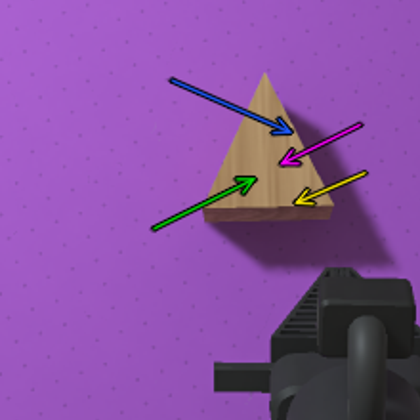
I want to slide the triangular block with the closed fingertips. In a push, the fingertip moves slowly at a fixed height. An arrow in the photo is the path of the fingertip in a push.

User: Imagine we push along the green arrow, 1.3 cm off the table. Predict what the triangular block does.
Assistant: It slides, and turns counterclockwise by about 15° (seen from above).
